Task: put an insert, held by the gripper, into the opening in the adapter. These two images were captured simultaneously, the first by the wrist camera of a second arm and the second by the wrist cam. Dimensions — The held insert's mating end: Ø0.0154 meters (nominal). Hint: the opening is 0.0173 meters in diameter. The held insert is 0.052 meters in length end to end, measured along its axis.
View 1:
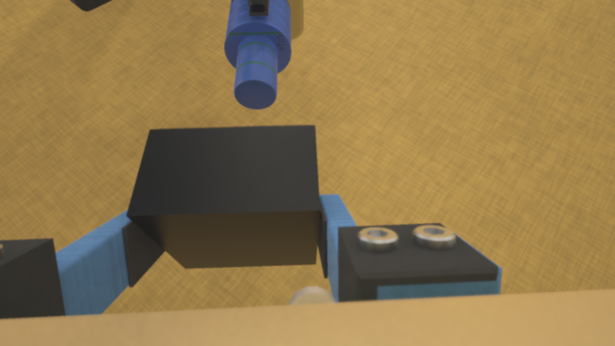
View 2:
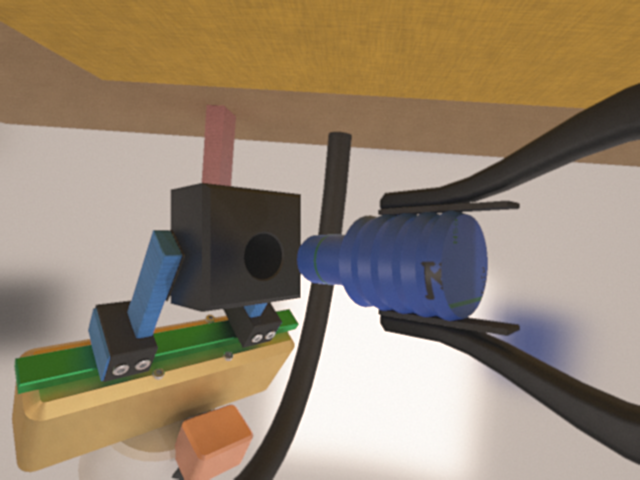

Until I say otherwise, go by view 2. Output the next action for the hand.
It's lined up and straight, so push it straight in.

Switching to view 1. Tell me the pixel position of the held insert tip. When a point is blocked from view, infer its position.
(255, 95)

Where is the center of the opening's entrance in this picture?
(251, 158)

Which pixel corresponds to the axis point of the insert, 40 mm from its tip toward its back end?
(260, 25)

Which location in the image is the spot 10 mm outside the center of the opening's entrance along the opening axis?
(252, 133)

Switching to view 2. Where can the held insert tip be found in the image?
(314, 258)

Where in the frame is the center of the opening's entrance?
(264, 256)

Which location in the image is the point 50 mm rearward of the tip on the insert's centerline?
(460, 265)

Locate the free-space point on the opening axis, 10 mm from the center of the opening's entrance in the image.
(281, 257)

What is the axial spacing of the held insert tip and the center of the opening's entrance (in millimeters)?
27 mm

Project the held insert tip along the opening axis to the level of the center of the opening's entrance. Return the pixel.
(264, 256)

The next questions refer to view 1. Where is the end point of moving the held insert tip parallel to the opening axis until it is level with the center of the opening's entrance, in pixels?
(251, 158)
